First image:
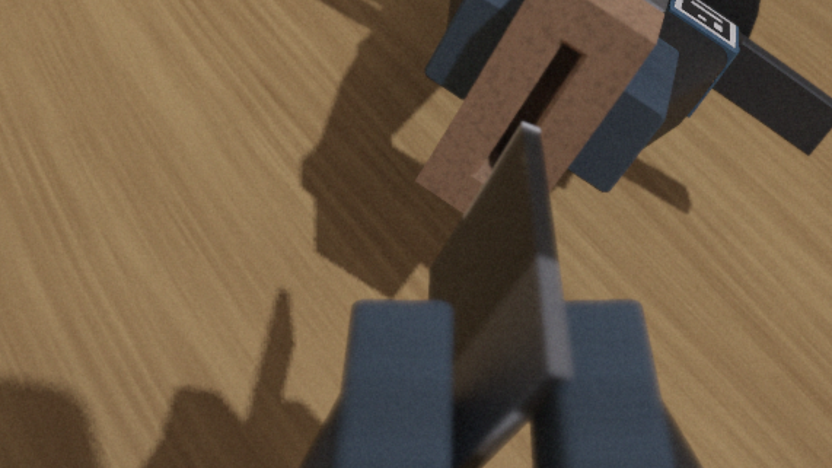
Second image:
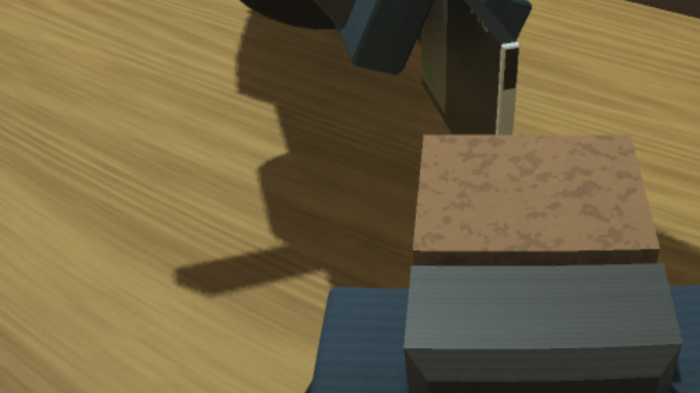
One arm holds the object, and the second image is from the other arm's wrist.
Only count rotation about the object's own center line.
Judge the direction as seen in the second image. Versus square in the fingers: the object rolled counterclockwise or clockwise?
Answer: counterclockwise
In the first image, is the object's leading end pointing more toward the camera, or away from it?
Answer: away
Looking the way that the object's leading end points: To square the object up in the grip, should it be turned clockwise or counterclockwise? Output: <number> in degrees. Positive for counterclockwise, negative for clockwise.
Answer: 24
